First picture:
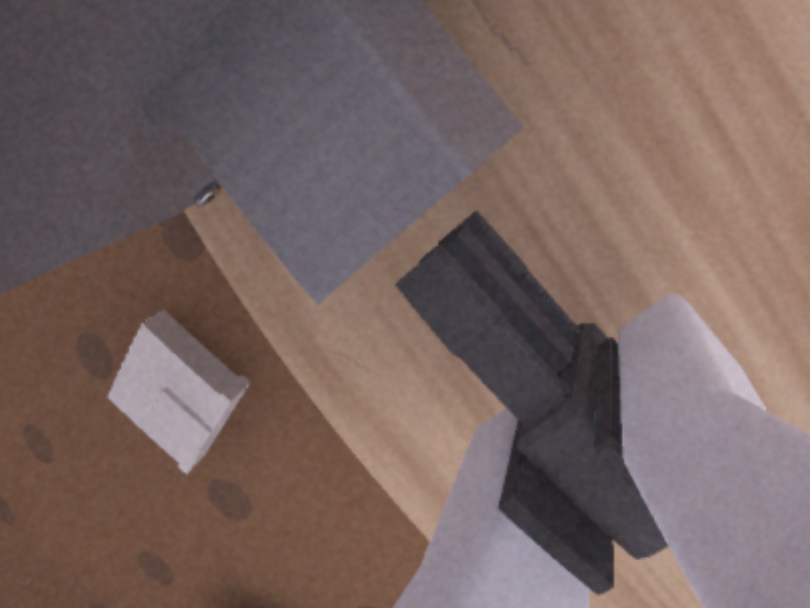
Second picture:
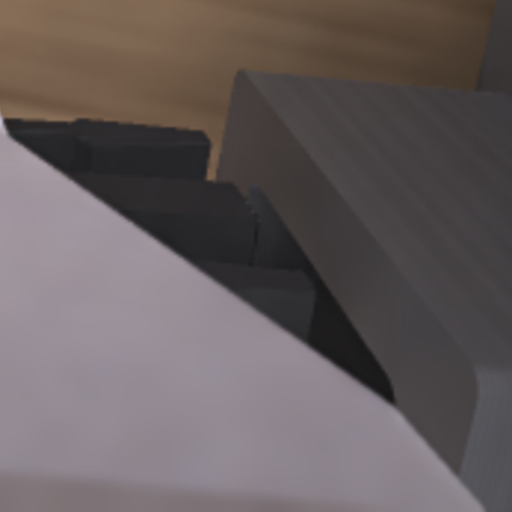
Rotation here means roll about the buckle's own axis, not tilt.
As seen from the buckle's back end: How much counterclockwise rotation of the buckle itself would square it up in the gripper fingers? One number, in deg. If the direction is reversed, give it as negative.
0
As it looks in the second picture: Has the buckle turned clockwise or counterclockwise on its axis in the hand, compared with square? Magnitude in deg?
0°
